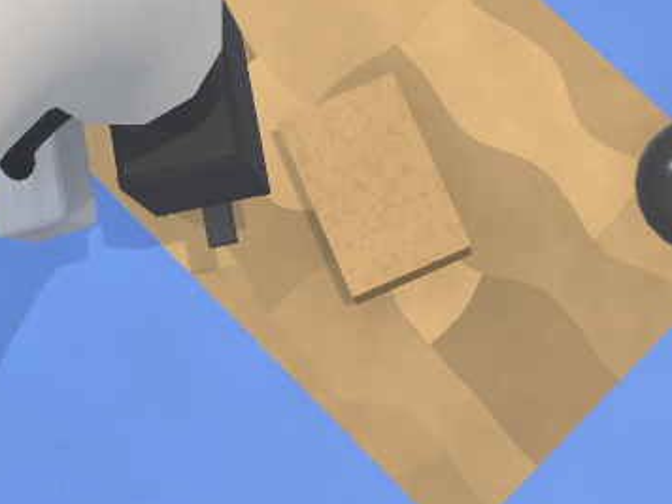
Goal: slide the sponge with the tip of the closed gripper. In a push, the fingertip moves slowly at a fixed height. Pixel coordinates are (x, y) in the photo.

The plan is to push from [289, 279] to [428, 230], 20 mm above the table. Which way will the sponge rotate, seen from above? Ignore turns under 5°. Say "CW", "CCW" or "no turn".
CCW
